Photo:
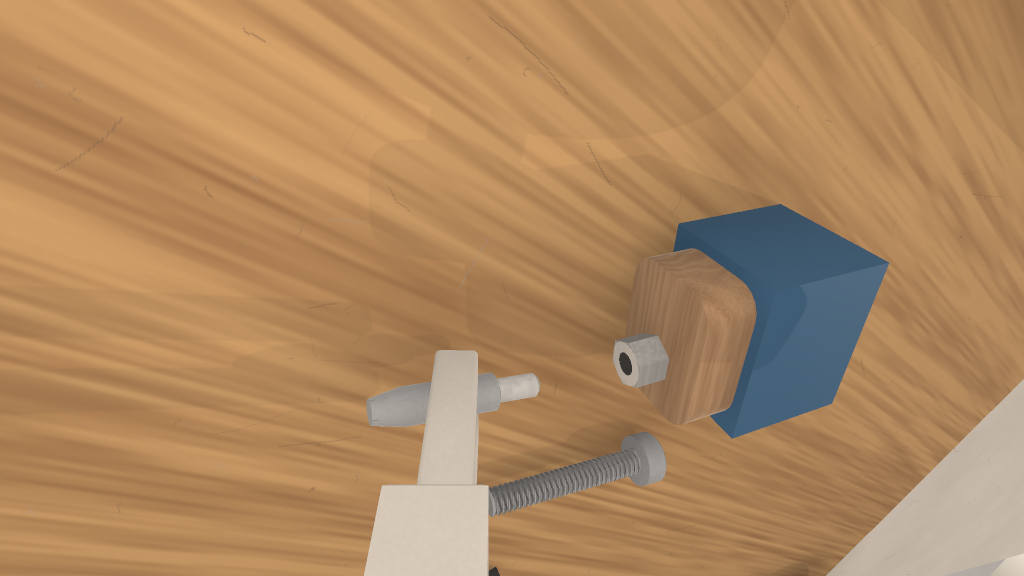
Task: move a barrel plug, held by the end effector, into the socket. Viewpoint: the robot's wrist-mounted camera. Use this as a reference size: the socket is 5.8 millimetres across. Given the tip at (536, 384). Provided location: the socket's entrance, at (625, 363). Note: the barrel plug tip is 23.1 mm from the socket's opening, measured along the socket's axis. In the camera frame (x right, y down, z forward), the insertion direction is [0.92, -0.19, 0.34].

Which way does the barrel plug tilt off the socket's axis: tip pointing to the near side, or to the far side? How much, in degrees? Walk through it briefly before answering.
If it were straight, the barrel plug would be seen about 70° from end-on
It's seen about 65° from end-on
Its rear end leans 70 - 65 = 5° to the near side, so its tip points to the far side
Final answer: far side, 5 degrees

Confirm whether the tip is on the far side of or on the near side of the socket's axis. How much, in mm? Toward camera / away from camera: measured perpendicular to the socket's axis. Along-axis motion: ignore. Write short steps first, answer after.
Tip at (536, 384), socket at (625, 363)
Gap along the axis ≈ 23.1 mm
Pushed straight in, it lands at (621, 360)
Its miss has a component of 3.2 px to the far side
Scale that way ≈ 1.96 px/mm
Offset = 3.2 / 1.96 = 1.6 mm
Final answer: far side, 1.6 mm

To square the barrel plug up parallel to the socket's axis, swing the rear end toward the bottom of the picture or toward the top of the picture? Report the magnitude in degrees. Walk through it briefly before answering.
Tip at (536, 384)
30 mm back along its center line: (410, 405)
If it were straight, that would be at (410, 418)
The difference has a component of 12.6 px toward the top of the picture
At about 4.71 px/mm, that's 12.6 / 4.71 = 2.7 mm
Its rear end leans asin(2.7 / 30) = 5° that way, so its tip points toward the bottom of the picture
Final answer: down, 5 degrees
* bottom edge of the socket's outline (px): (629, 375)
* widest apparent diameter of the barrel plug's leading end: 17 px
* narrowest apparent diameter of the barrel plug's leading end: 7 px
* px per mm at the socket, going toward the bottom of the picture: 4.2
